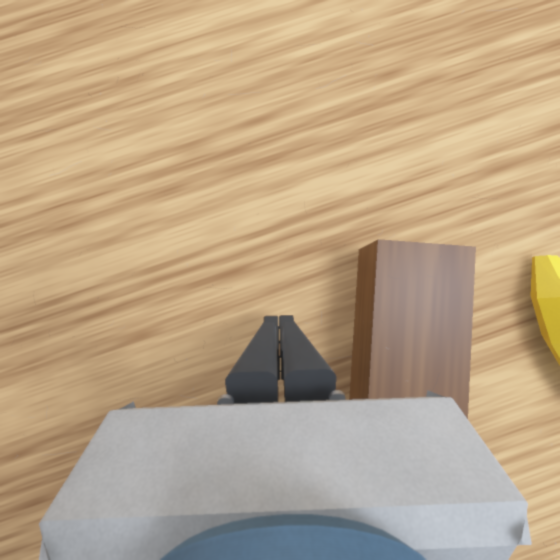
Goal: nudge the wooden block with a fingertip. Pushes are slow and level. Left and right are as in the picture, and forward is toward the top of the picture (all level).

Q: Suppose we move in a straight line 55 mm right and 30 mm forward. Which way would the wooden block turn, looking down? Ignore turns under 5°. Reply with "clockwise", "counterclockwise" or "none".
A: clockwise

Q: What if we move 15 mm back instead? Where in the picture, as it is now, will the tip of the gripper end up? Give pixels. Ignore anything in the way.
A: (279, 358)

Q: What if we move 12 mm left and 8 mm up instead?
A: (254, 332)

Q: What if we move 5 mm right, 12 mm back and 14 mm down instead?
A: (288, 346)
